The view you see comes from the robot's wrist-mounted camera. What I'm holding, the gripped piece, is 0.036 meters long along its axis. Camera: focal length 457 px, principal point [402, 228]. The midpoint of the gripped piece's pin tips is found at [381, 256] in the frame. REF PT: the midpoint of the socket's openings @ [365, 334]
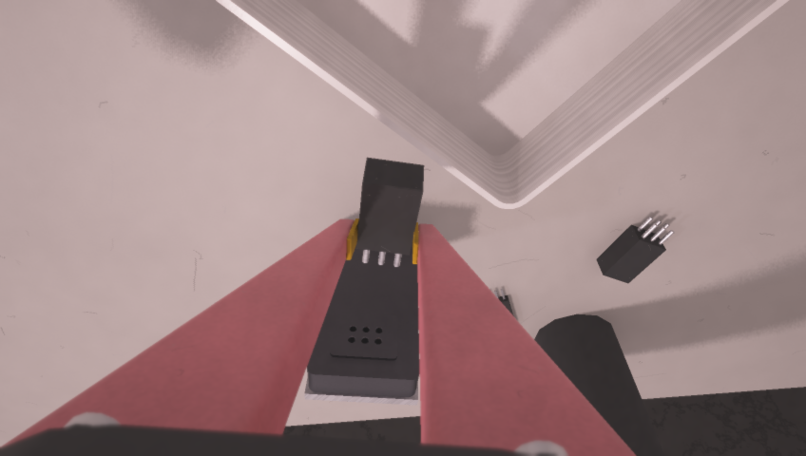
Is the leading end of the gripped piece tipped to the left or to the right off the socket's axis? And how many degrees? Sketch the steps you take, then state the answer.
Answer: Leading end at [381, 256]
30 mm back along its center line: [392, 188]
If it were straight, that would be at [387, 182]
The difference has a component of 4.4 px to the right
At about 3.55 px/mm, that's 4.4 / 3.55 = 1.2 mm
Its tail end leans asin(1.2 / 30) = 2° that way, so its leading end points to the left
Answer: Left, 2°

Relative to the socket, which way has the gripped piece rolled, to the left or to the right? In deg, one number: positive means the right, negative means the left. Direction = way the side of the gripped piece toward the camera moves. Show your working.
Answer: Across its leading end, its midline runs from [364, 254] to [399, 258]
Matched to the socket, that would run from [364, 255] to [399, 258]
So it's rolled about 2° to the left
Answer: -2

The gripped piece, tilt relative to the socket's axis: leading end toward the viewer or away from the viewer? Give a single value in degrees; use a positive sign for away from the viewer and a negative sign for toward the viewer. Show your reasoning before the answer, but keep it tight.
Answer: If it were straight, the gripped piece would be seen about 45° from end-on
It's seen about 40° from end-on
Its tail end leans 45 - 40 = 5° toward the viewer, so its leading end points away from the viewer
Answer: 5
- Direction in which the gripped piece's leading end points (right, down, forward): [-0.13, 0.68, 0.72]
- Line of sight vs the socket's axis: 35°
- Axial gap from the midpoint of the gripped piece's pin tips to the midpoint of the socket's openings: 42.8 mm
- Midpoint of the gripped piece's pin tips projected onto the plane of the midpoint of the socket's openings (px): [375, 334]
